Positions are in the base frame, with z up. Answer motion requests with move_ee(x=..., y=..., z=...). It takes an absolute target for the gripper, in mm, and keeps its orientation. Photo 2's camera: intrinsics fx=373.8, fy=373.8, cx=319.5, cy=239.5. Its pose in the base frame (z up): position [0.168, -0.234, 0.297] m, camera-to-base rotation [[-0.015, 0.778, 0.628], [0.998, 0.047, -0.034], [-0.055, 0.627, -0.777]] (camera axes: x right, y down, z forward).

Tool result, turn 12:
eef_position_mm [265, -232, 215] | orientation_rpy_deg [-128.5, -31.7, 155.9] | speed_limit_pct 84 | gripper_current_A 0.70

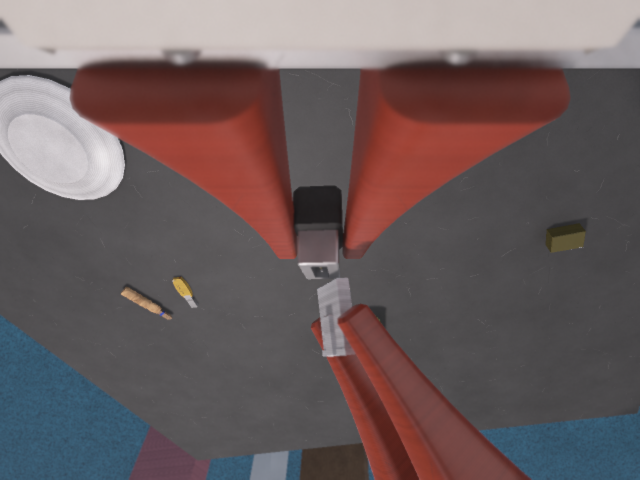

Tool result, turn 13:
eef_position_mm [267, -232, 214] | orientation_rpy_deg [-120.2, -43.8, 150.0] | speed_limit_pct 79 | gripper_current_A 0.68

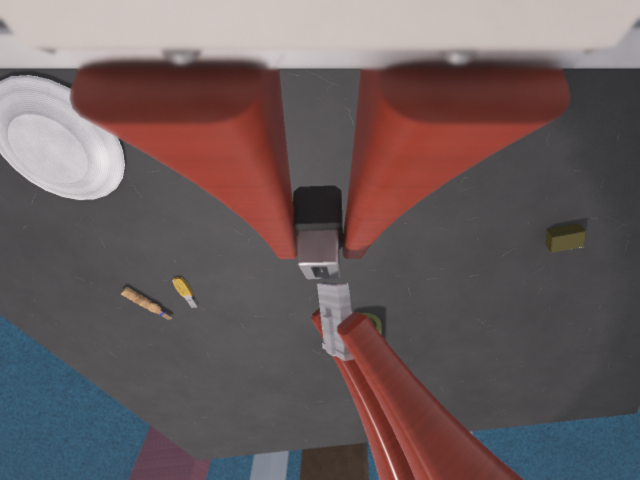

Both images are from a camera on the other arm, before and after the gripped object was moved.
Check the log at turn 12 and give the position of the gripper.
[265, -232, 215]
